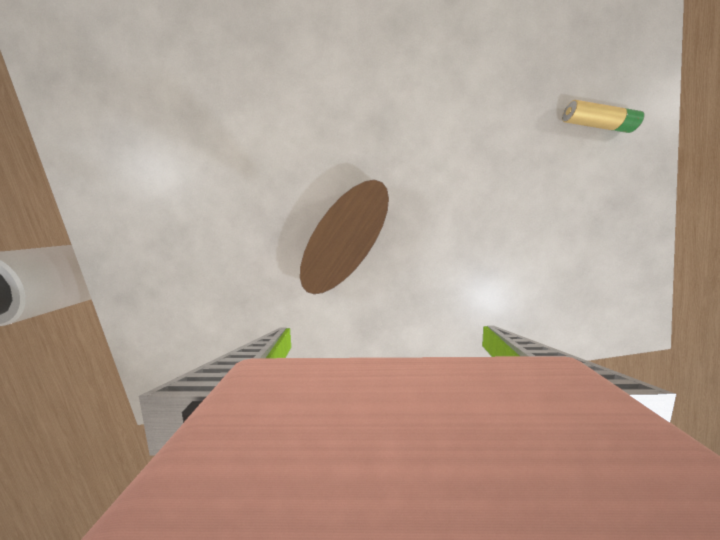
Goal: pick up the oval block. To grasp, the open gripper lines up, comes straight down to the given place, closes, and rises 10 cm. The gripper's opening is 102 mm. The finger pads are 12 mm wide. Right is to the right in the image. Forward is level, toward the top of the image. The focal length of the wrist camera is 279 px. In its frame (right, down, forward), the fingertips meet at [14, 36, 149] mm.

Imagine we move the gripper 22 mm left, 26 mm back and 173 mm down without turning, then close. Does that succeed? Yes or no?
No
